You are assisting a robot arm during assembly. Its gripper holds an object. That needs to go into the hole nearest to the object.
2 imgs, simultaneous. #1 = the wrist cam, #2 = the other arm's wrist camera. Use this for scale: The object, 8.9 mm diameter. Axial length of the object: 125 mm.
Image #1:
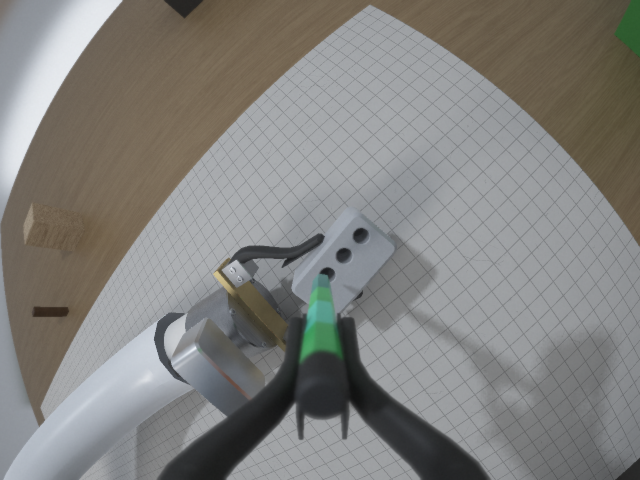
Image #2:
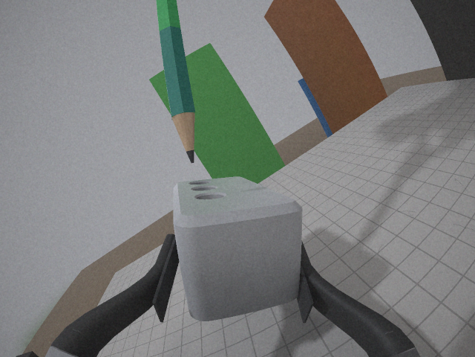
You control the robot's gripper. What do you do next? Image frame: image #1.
Swing the object's tail end 10° farther from the camera, pivoting on its leading end. Shift the object 3.5 mm right and 3.4 mm farther from the camera. Then push it straight in.
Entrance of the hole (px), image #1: [327, 275]
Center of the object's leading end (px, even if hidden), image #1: [321, 276]
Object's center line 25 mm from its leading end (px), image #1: [321, 285]
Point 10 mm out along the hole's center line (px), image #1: [328, 281]
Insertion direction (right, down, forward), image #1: [-0.01, -0.22, 0.98]
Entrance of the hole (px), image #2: [210, 195]
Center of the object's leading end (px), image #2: [192, 162]
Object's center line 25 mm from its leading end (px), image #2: [178, 89]
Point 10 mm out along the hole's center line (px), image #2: [207, 165]
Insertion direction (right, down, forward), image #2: [0.06, 0.99, 0.15]
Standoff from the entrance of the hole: 11.1 mm
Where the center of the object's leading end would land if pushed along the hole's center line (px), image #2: [195, 197]
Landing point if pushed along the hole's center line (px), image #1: [321, 270]
